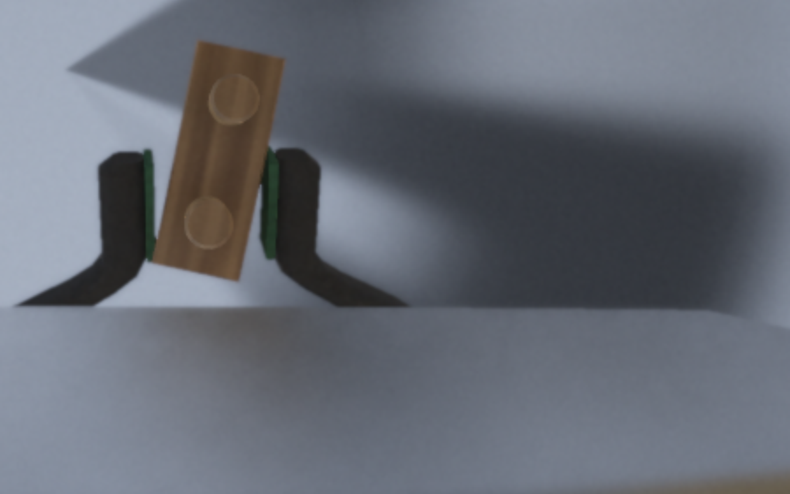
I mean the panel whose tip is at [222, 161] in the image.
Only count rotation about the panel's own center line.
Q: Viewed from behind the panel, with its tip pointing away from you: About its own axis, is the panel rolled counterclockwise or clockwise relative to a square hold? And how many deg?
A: counterclockwise, 13 degrees
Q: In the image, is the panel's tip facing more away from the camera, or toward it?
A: toward
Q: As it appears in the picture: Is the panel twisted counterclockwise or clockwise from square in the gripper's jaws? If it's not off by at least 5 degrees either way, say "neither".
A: clockwise
